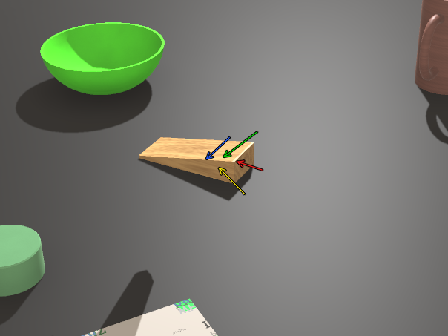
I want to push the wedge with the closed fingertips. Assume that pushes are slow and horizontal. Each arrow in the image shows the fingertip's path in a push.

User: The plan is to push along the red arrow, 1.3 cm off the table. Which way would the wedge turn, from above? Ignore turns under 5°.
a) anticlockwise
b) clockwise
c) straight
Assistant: c
